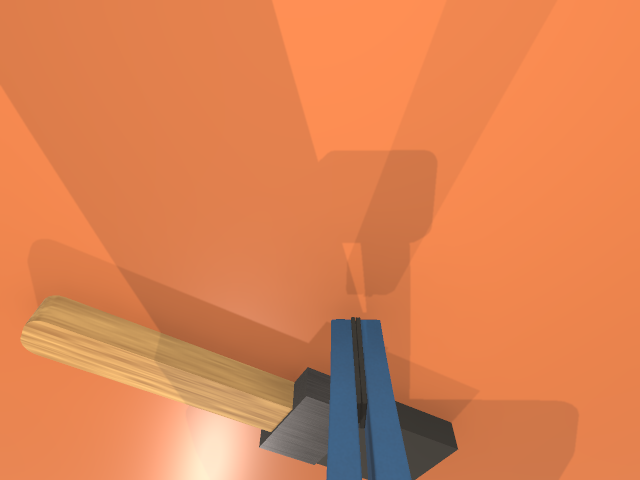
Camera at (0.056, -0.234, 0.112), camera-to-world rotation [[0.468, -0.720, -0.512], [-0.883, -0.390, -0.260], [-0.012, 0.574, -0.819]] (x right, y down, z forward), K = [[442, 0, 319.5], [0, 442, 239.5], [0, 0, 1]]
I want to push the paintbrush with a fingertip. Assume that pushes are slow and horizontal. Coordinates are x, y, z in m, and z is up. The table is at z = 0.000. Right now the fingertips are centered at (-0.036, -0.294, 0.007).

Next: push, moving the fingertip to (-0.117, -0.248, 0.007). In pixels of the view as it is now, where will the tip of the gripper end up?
(152, 414)

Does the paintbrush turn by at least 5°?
Yes.
